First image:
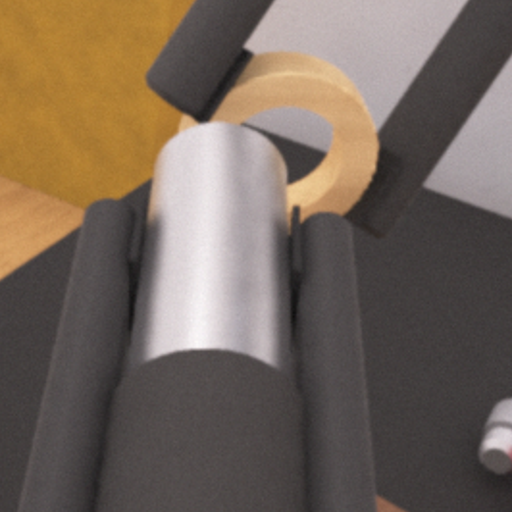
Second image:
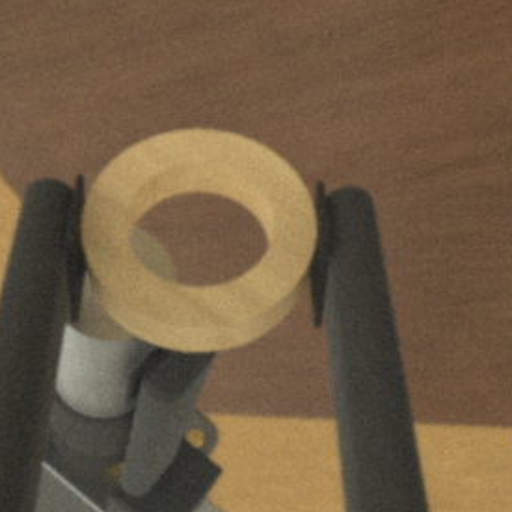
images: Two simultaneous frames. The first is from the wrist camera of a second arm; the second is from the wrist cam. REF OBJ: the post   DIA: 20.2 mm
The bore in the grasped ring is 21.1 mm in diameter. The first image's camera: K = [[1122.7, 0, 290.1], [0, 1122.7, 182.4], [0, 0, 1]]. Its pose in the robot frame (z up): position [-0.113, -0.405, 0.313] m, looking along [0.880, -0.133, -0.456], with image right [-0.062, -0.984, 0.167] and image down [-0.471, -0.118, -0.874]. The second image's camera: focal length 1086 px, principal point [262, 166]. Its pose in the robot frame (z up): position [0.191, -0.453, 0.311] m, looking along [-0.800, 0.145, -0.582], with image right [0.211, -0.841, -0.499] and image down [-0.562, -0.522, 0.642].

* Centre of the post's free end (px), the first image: [220, 178]
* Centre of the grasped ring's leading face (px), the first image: [281, 161]
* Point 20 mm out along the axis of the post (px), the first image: [224, 108]
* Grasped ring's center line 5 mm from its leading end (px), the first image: [276, 146]
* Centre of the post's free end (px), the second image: [112, 280]
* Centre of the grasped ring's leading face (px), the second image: [199, 250]
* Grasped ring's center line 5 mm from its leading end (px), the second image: [199, 232]
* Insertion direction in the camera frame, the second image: [-0.15, 0.46, 0.88]
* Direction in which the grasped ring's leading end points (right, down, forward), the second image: [-0.06, 0.58, 0.81]
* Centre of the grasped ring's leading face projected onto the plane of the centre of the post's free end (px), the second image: [189, 287]
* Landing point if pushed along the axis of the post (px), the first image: [282, 218]

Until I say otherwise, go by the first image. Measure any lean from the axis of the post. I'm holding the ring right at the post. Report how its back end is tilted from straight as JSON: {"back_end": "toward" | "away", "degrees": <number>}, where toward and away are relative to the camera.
{"back_end": "away", "degrees": 3}

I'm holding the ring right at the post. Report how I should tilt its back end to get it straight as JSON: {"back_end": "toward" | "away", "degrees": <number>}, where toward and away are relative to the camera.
{"back_end": "toward", "degrees": 3}

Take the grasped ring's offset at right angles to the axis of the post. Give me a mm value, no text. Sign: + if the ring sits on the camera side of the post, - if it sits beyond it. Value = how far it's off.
-7.5

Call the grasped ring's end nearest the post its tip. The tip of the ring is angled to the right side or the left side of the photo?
It is angled to the right side.

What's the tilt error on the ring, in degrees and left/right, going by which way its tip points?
9° right

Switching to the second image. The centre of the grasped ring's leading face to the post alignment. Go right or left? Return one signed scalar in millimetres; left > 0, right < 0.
12.2

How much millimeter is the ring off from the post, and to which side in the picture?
12.2 mm to the right
